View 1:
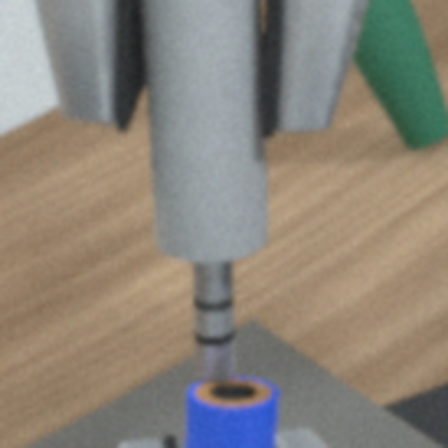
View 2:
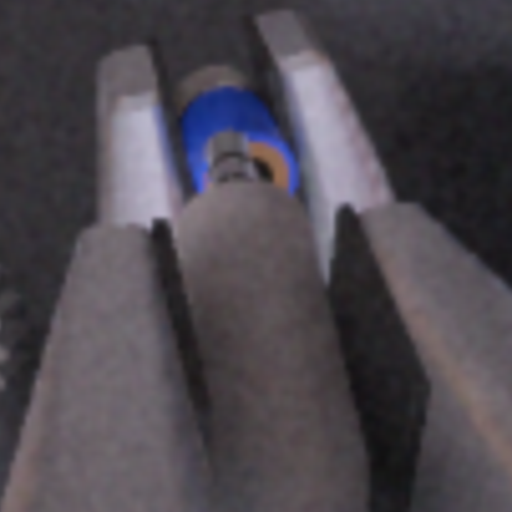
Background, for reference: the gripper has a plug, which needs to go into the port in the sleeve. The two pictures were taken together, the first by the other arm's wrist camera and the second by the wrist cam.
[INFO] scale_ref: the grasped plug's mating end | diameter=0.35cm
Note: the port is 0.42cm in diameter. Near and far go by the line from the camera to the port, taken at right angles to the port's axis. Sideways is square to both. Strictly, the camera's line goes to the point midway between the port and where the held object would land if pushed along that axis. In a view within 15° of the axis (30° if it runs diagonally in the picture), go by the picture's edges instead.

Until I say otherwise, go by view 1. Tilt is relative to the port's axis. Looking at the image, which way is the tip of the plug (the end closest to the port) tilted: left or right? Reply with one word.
right
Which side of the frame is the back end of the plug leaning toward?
Left
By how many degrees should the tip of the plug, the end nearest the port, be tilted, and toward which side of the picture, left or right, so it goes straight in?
3° to the left
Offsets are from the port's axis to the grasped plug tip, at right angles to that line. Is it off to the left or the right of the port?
left
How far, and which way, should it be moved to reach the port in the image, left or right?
1.6 mm right
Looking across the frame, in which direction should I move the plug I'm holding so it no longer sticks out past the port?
To the right.
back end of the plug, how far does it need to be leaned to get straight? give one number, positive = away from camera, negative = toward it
+11°
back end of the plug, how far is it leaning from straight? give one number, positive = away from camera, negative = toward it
-11°
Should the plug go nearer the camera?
Yes
